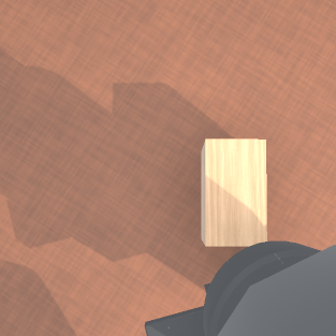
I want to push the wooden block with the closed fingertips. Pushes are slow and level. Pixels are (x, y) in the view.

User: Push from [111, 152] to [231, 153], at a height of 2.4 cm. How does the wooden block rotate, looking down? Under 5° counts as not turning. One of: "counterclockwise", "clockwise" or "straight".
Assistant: clockwise

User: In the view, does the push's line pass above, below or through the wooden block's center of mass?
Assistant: Above it
